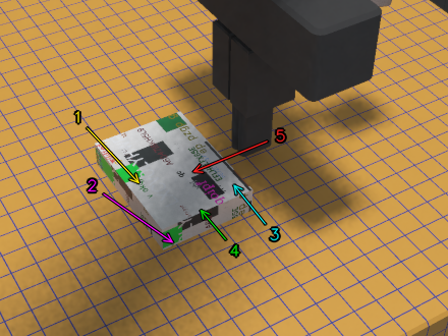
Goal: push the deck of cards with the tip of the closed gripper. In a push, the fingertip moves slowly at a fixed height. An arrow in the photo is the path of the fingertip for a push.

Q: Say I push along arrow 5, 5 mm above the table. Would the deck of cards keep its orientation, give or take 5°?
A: Yes.
